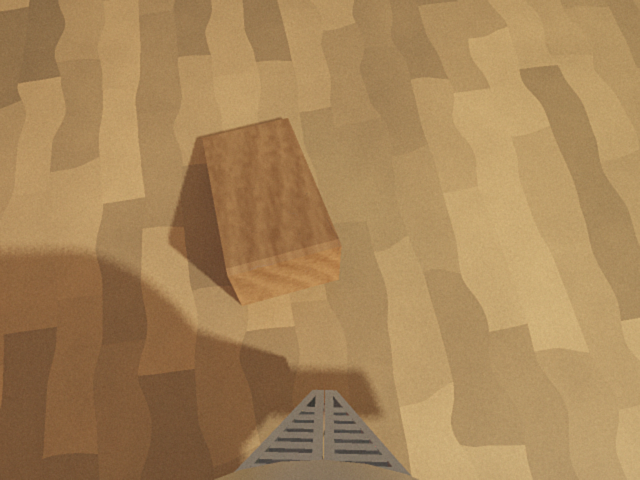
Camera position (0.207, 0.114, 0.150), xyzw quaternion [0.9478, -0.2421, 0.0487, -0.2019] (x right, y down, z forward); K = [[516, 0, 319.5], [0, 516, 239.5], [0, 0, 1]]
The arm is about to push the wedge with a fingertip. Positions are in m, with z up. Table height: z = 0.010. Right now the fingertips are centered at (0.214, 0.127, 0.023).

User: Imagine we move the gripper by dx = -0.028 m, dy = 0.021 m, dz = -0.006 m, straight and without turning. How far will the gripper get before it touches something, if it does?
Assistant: All the way
